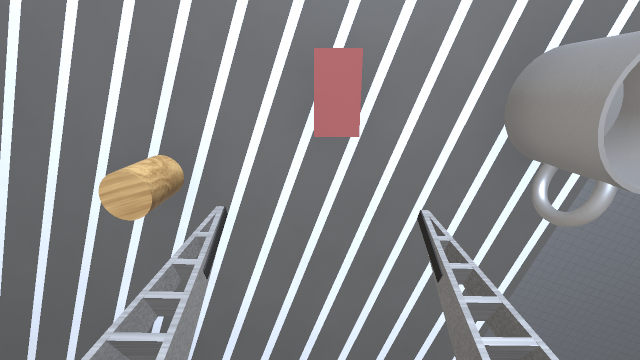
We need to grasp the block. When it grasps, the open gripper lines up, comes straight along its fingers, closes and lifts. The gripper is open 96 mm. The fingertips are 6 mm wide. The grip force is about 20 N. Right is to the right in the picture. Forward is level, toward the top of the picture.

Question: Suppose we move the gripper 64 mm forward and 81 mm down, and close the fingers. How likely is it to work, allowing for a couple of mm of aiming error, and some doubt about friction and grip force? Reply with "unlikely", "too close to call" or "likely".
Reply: likely

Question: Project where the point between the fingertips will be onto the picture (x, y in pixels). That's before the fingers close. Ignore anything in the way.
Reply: [321, 82]
